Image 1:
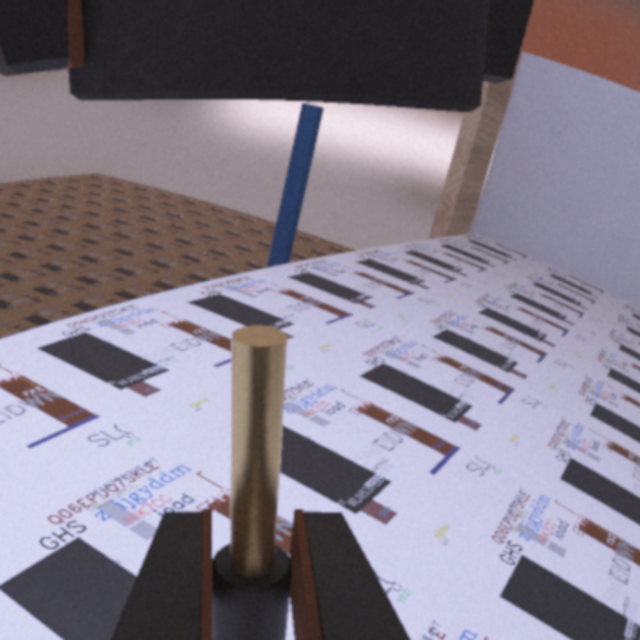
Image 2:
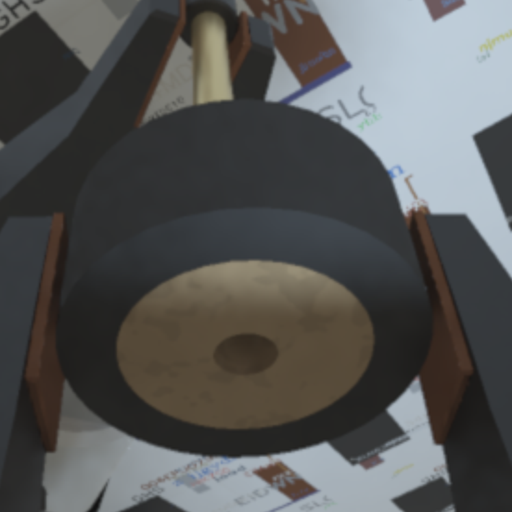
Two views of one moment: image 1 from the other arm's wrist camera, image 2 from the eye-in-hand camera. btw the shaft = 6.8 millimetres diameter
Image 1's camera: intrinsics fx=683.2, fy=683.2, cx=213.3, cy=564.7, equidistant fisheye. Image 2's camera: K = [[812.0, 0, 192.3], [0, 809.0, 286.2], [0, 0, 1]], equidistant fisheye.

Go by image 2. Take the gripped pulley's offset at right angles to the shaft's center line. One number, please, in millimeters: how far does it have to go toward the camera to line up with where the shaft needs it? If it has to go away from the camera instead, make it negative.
-1 mm
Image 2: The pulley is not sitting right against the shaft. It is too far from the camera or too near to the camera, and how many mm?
Too near to the camera, by 1 mm.
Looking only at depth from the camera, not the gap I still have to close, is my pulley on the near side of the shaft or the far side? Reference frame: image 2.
It's on the near side.
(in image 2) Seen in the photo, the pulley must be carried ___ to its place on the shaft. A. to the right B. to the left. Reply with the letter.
B
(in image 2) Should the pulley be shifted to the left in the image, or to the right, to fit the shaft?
It should be shifted to the left.
